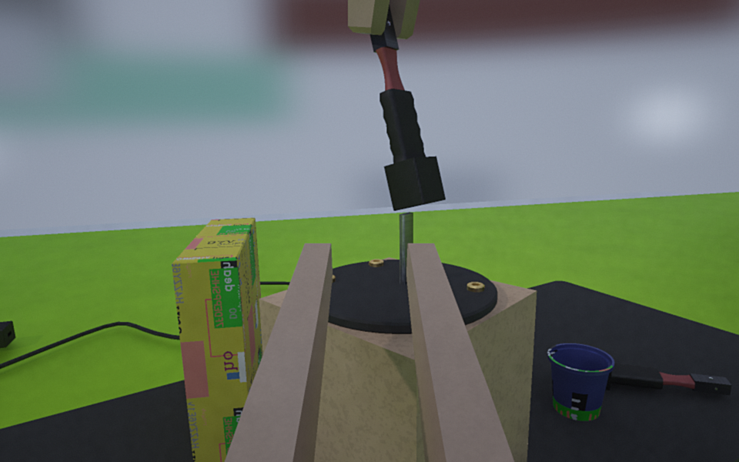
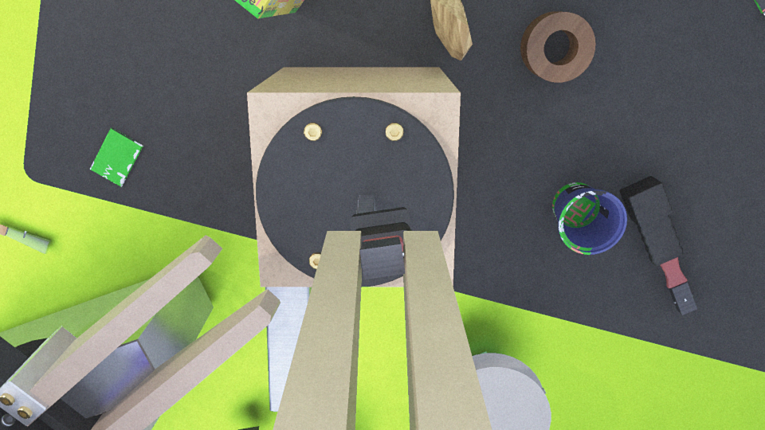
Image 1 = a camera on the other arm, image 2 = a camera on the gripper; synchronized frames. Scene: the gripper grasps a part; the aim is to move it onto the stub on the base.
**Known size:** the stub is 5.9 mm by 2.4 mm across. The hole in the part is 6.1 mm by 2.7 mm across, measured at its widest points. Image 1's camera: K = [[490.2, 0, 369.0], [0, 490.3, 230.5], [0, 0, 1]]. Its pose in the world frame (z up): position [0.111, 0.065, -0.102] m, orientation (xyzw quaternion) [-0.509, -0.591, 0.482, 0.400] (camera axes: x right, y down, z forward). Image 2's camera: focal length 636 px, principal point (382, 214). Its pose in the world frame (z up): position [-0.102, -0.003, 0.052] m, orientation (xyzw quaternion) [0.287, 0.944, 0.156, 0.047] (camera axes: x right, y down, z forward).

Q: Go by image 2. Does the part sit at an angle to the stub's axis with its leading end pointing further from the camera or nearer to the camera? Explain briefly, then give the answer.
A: Leading end at (382, 231)
50 mm back along its center line: (382, 249)
If it were straight, that would be at (382, 306)
The difference has a component of 53.5 px nearer to the camera
At about 3.94 px/mm, that's 53.5 / 3.94 = 13.6 mm
Its rear end leans asin(13.6 / 50) = 16° that way, so its leading end points further from the camera
Answer: Further
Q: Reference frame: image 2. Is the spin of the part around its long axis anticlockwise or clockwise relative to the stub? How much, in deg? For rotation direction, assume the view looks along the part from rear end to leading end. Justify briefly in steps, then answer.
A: Across its leading end, its midline runs from (355, 235) to (409, 228)
Matched to the stub, that would run from (354, 231) to (409, 231)
So it's rolled about 8° anticlockwise
Answer: Anticlockwise, 8°
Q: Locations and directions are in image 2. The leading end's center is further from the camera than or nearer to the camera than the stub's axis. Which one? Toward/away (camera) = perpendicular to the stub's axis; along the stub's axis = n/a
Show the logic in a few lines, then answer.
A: Image 2: leading end at (382, 231), stub at (364, 222)
Image 1: leading end at (420, 205), stub at (406, 213)
Let g be the gap along the axis, d the offset away from image 2's camera, and s the offset to the right in image 2
s ≈ 5.4 mm
In image 2 it looks 2.4 mm out along the axis: 0.33 g + 0.94 d - 0.04 s = 2.4
In image 1 it looks 2.9 mm out along the axis: 0.98 g - 0.12 d + 0.14 s = 2.9
Solving: g = 2.4 mm, d = 1.9 mm
Answer: Further
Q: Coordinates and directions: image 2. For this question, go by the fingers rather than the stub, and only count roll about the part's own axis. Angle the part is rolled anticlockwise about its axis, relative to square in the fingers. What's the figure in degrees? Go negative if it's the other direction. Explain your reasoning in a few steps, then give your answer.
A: Across its leading end, its midline runs from (355, 235) to (409, 228)
Square in the fingers, that would run from (354, 231) to (409, 231)
So it's rolled about 8° anticlockwise
Answer: 8
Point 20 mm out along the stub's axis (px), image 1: (406, 157)
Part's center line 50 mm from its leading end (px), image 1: (390, 69)
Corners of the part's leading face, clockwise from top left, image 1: (392, 211), (424, 204), (446, 199), (416, 206)
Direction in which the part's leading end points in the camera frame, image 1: [0.22, 0.98, 0.03]
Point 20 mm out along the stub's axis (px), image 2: (363, 246)
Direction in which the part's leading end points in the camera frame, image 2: [0.00, -0.05, 1.00]
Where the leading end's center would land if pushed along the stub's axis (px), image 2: (382, 229)
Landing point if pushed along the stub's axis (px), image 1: (420, 212)
